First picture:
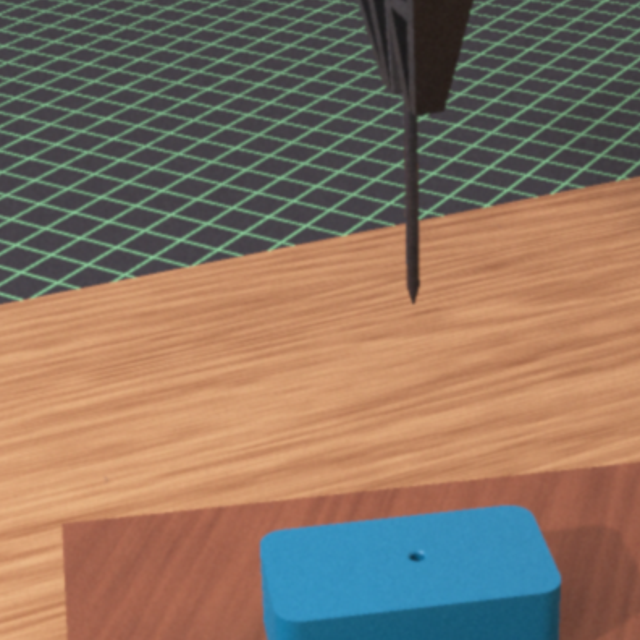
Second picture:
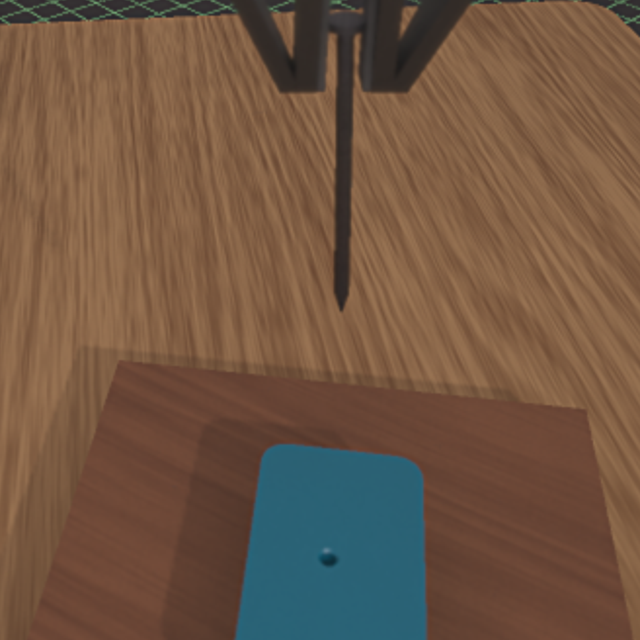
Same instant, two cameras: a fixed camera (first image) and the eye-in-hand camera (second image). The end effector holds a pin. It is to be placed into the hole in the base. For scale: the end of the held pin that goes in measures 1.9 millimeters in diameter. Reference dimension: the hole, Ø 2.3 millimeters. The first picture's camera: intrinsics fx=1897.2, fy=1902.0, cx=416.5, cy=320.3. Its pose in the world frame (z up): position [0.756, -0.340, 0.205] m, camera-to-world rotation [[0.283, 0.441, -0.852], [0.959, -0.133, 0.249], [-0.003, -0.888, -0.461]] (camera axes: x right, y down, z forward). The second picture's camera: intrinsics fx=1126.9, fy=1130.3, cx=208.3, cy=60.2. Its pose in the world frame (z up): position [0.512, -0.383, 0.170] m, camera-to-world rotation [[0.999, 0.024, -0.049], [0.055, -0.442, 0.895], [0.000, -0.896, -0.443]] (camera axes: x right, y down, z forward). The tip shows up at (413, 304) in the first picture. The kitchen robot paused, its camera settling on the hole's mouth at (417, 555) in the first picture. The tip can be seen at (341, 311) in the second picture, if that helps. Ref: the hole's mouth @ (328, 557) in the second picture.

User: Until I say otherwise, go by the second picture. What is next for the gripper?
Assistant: Swing the pin's rear end 2° to the right, pivoting on its tip. Then push it straight in.
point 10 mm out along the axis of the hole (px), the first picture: (417, 500)
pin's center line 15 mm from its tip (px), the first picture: (411, 207)
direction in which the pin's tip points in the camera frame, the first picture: [0.01, 0.90, 0.43]
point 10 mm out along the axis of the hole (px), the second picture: (332, 505)
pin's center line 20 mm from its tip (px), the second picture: (343, 170)
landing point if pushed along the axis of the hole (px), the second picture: (325, 559)
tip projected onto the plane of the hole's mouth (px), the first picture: (414, 554)
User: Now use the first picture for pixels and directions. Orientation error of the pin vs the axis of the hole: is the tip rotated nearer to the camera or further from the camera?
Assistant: nearer
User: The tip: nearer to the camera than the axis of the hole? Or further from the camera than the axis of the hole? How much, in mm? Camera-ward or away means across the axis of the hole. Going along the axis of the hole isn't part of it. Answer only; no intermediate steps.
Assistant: 0.4 mm further
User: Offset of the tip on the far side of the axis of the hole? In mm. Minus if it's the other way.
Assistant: 0.4
